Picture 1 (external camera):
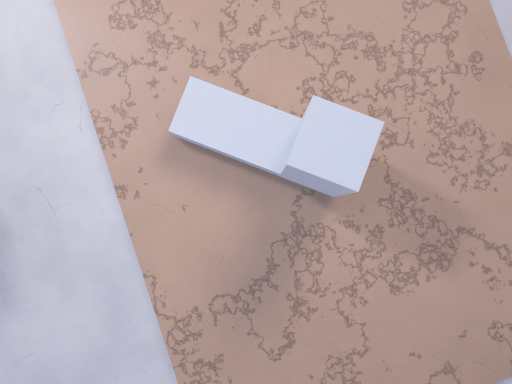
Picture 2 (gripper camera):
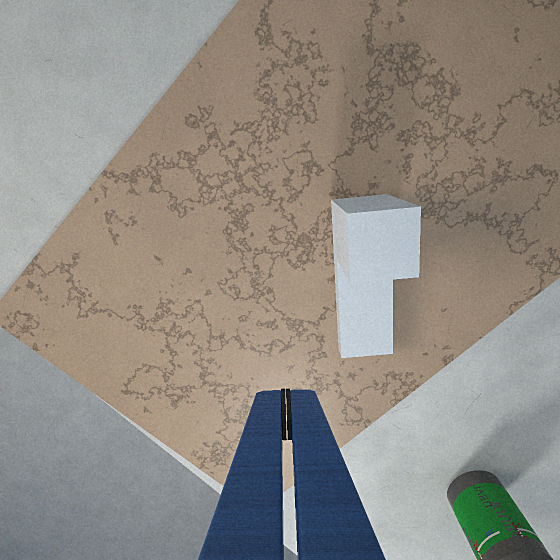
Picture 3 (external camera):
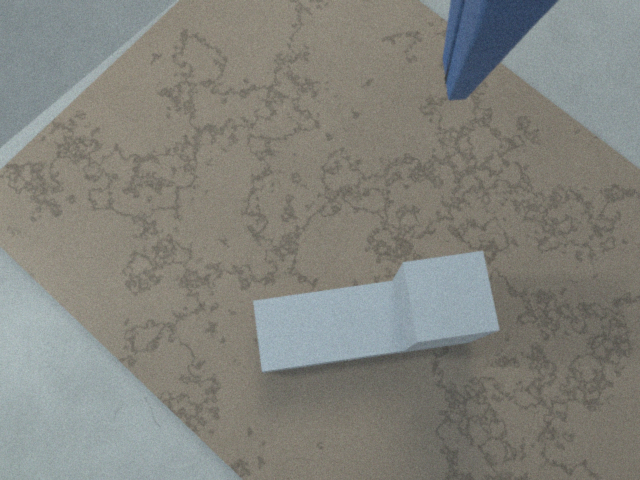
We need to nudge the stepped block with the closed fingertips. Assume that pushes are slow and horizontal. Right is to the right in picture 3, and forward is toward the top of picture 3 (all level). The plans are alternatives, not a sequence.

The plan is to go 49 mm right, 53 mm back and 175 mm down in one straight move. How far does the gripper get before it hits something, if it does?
About 134 mm

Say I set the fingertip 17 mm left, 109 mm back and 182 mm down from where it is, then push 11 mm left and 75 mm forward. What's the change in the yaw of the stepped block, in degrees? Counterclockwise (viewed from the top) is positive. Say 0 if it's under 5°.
-54

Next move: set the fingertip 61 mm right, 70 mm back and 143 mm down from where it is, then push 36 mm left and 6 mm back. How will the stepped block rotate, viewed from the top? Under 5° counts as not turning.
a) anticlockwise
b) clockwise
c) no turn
b

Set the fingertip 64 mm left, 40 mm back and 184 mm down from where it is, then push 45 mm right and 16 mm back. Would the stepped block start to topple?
No.

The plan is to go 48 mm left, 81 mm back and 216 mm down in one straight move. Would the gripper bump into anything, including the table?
Yes.

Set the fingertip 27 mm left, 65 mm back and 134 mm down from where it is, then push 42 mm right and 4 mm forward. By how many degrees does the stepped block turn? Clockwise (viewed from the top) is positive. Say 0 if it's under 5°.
0

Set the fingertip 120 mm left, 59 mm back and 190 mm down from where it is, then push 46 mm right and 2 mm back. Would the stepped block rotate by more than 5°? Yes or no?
No

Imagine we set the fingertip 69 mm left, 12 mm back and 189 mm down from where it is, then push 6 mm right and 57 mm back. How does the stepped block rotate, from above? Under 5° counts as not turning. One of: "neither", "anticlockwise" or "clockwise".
anticlockwise

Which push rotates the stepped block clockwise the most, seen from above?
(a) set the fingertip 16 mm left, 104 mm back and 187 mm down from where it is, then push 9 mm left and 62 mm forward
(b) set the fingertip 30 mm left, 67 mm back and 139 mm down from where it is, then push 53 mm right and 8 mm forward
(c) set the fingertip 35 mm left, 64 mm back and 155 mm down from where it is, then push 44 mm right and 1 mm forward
(a)

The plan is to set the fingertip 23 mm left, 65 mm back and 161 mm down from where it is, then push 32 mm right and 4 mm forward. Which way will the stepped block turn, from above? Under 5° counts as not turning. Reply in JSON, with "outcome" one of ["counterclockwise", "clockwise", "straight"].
{"outcome": "straight"}
